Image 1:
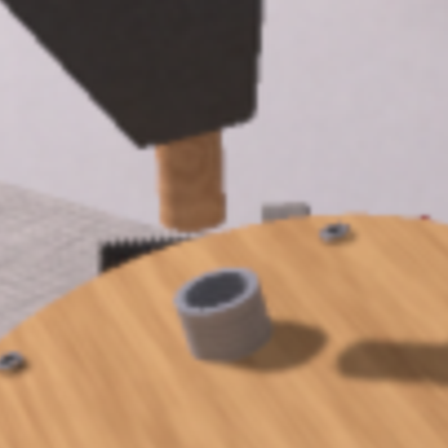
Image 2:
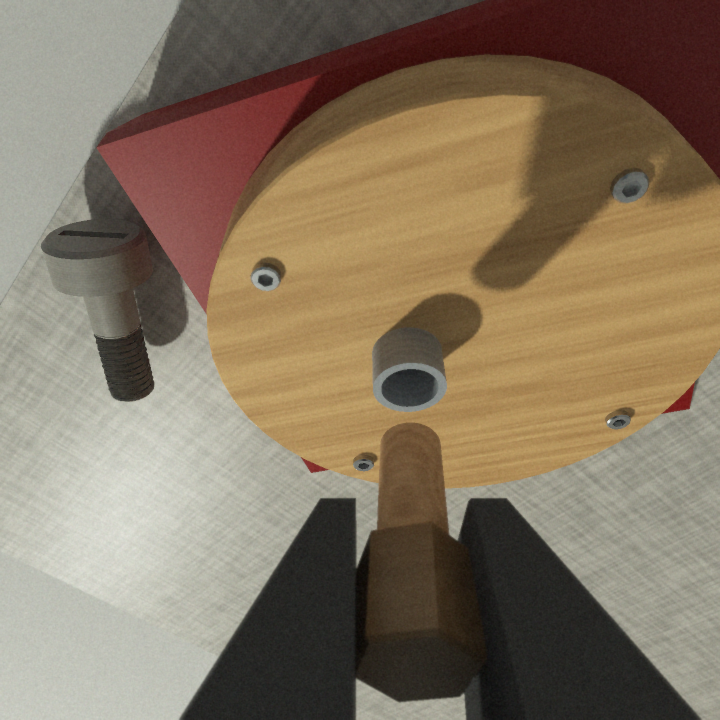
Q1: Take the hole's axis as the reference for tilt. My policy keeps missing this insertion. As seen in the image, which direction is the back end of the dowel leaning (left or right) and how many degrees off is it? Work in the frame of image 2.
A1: Left, 1.8 degrees
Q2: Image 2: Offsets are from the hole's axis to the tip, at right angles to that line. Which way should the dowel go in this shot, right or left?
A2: It should go right.
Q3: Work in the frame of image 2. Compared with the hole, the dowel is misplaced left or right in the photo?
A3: Left
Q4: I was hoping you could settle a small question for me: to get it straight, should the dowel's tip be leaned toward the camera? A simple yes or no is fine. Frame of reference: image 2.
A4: Yes
